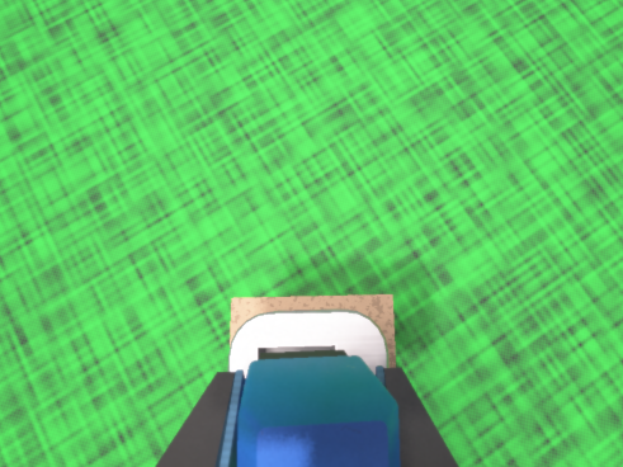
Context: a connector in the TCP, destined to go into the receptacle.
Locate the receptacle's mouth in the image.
[296, 364]
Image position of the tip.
[302, 369]
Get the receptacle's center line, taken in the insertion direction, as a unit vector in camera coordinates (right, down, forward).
[-0.01, 0.26, 0.96]
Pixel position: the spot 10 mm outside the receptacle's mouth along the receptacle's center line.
[293, 369]
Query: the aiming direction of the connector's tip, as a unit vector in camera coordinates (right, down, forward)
[-0.13, 0.16, 0.98]
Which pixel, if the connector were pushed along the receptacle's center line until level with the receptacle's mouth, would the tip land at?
[305, 363]
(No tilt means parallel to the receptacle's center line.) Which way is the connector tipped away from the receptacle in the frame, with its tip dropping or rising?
rising
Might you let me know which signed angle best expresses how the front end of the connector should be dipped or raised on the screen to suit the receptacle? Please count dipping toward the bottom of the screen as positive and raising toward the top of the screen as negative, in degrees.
+6°
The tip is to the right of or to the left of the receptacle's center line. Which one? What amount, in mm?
right, 2 mm
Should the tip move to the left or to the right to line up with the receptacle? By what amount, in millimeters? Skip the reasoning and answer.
left, 2 mm
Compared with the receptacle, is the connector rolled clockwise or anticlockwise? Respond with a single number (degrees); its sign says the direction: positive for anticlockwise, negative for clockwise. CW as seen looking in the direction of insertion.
0
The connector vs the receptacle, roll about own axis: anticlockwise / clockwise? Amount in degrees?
0 deg
